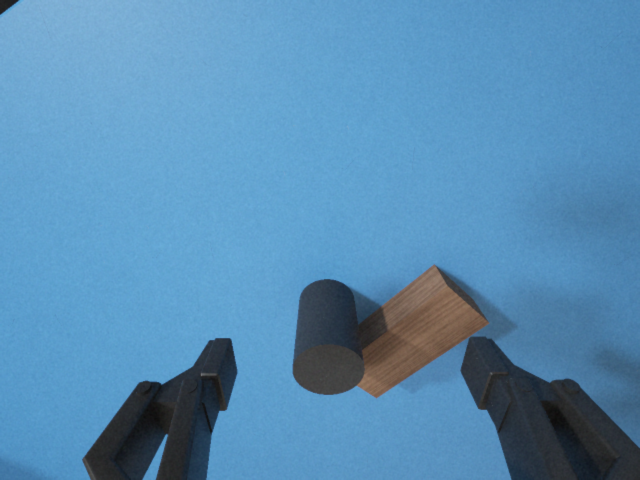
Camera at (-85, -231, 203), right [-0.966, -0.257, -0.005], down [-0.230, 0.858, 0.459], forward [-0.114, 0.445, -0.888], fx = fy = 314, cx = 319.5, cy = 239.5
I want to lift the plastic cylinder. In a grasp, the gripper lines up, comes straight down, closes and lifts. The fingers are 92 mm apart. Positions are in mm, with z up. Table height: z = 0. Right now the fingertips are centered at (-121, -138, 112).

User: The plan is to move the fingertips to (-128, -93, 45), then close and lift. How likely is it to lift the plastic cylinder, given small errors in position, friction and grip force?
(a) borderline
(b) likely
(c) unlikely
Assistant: a

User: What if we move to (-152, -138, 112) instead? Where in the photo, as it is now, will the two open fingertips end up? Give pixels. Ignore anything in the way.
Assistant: (308, 369) and (532, 368)

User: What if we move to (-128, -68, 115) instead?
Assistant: (227, 459) and (413, 459)

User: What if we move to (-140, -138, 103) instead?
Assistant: (282, 347) and (495, 346)

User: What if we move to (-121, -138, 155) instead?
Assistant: (197, 475) and (526, 474)
